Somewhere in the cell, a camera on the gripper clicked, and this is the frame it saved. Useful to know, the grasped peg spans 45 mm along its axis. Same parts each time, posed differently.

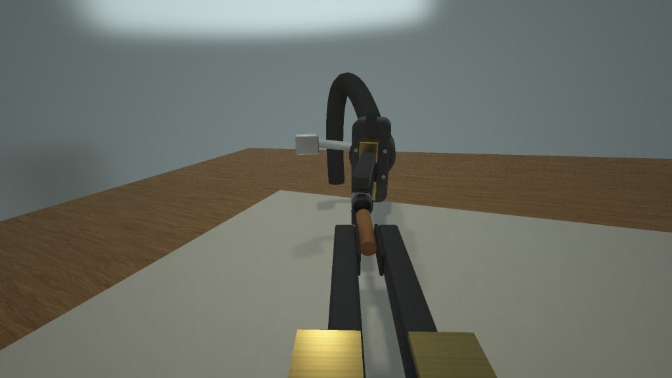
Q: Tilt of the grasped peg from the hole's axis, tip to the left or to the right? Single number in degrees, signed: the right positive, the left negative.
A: 0
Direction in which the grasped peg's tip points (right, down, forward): [0.03, -0.37, 0.93]

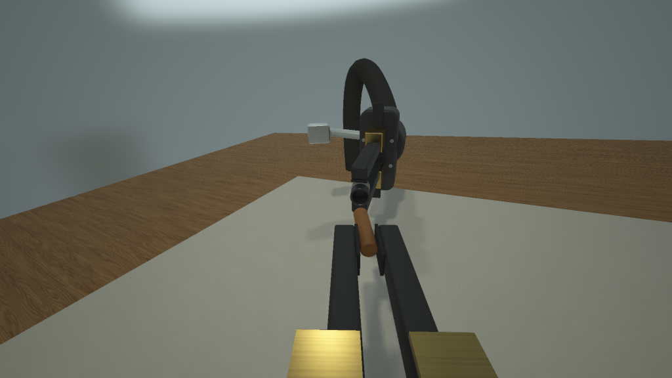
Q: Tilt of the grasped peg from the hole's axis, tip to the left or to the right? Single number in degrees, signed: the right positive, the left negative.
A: -9
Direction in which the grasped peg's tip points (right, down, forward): [-0.04, -0.42, 0.91]

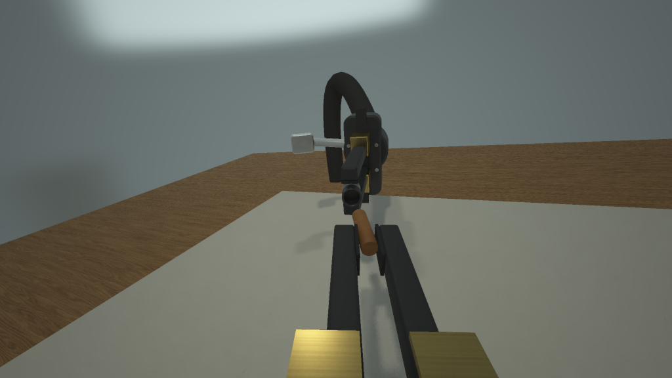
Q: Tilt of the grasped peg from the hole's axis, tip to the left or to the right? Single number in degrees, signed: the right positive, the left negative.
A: -6
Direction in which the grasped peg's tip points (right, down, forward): [-0.07, -0.37, 0.93]

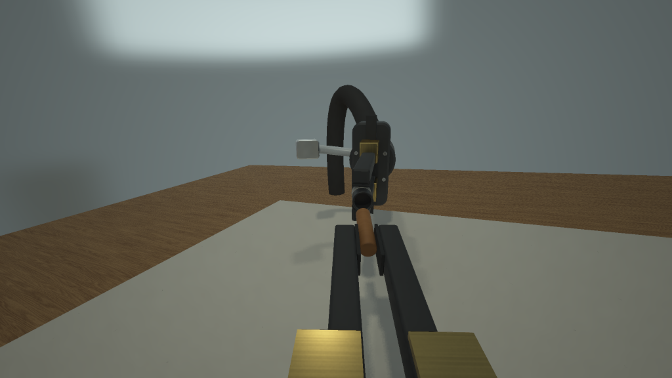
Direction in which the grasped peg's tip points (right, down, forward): [0.02, -0.41, 0.91]

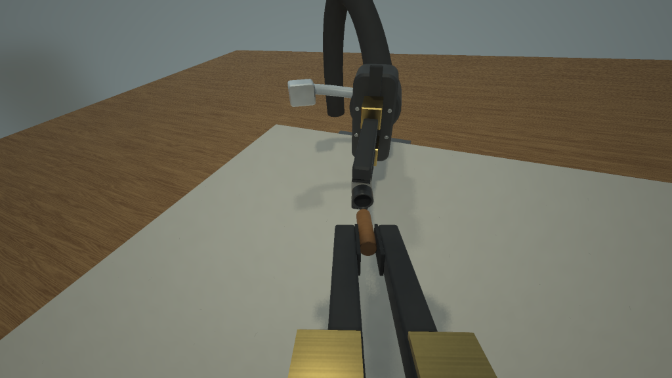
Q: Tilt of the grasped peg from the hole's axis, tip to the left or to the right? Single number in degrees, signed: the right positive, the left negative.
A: -2
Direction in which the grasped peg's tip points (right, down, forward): [0.03, -0.37, 0.93]

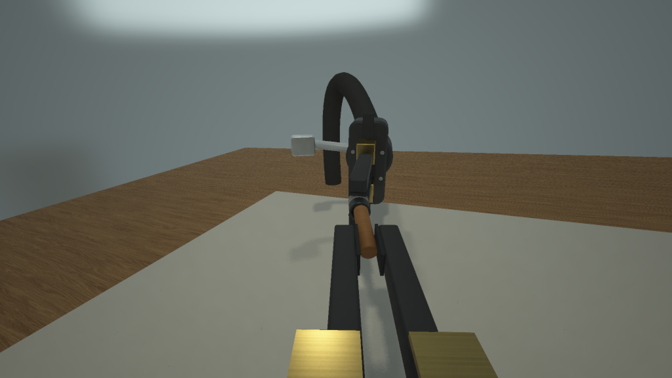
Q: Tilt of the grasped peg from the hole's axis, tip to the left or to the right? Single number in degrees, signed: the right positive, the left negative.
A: -1
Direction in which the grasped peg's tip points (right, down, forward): [-0.03, -0.51, 0.86]

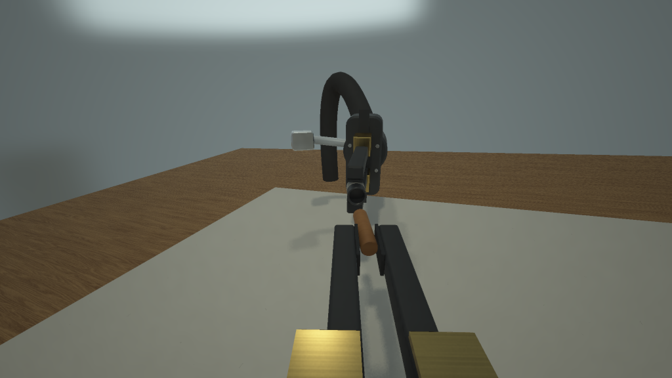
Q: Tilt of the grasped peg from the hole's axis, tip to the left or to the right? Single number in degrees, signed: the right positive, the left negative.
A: -3
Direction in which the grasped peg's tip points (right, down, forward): [-0.04, -0.37, 0.93]

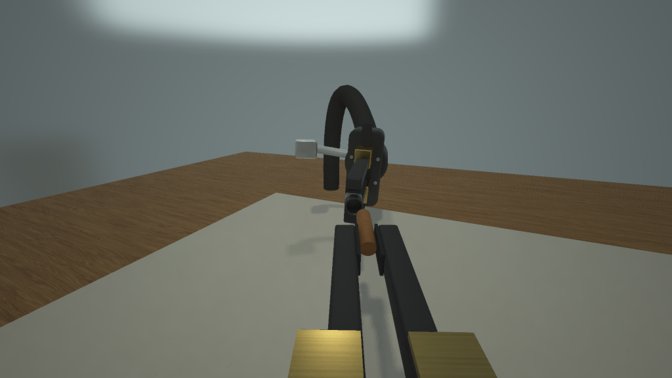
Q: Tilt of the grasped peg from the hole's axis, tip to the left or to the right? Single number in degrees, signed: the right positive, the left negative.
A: 0
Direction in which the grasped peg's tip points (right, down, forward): [0.03, -0.37, 0.93]
